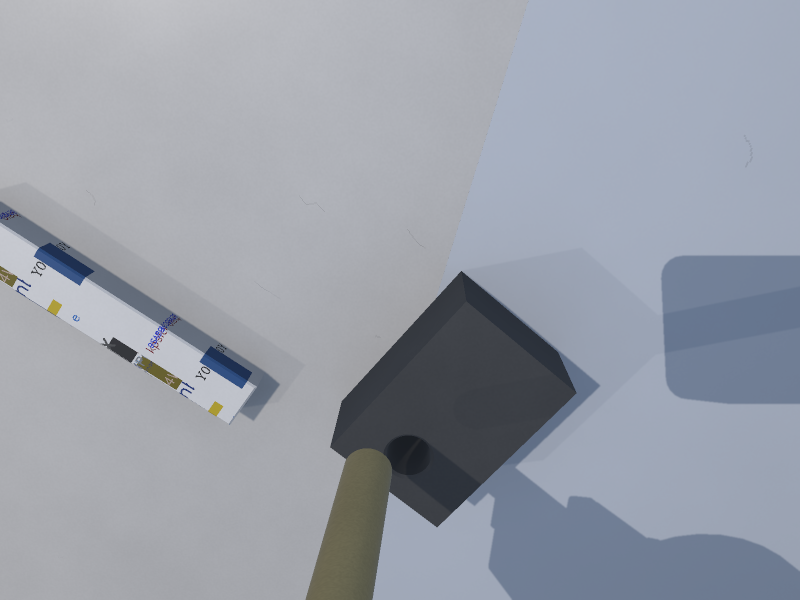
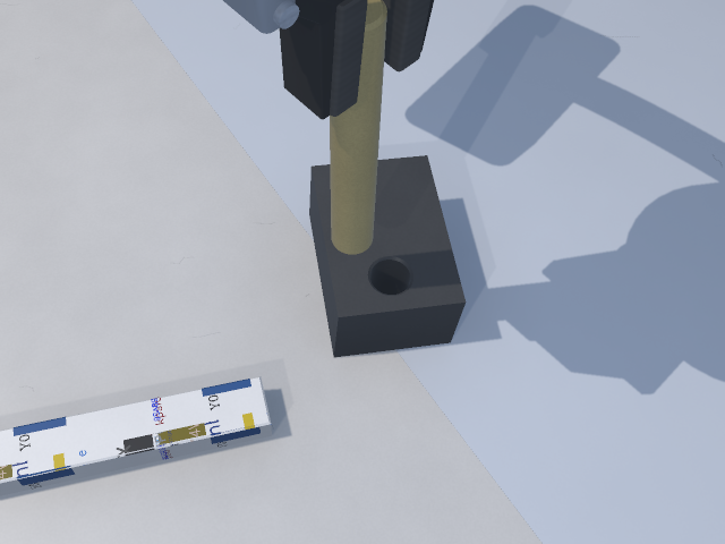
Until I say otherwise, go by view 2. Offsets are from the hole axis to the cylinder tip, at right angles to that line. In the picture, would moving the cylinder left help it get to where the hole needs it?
No

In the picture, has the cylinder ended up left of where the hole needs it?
Yes

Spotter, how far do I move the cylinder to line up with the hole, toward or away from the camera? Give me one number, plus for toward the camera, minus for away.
-3.0 mm

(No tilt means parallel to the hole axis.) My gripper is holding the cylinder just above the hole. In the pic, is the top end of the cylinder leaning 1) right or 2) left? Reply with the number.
2

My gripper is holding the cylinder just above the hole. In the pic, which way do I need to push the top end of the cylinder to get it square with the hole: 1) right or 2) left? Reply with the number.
1

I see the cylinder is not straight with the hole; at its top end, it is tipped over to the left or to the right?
It is tipped to the left.
